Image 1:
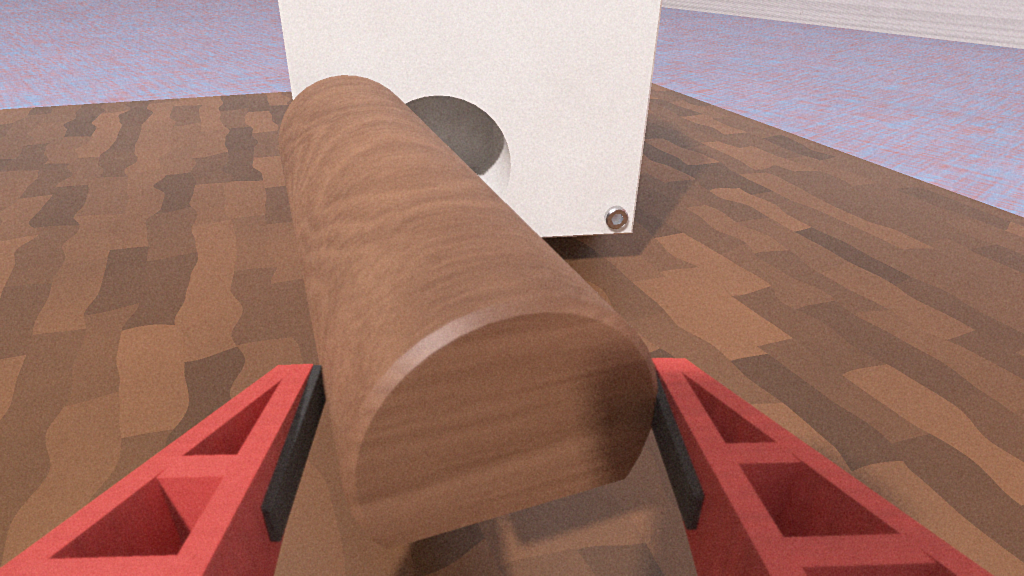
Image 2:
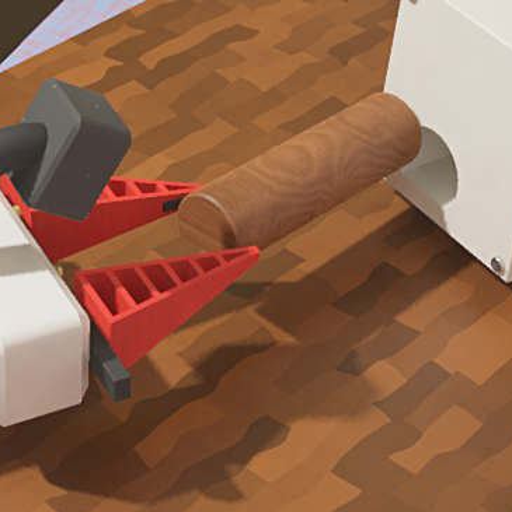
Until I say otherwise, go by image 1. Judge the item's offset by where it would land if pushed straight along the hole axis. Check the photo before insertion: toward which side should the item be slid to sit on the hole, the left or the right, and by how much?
The right, 20.4 mm

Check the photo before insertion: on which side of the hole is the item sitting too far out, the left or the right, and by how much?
The left, 20.4 mm

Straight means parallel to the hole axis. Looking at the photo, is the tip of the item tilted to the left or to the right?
To the left.

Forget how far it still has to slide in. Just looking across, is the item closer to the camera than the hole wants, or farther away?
closer

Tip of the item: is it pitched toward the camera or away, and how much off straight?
Away, 2°
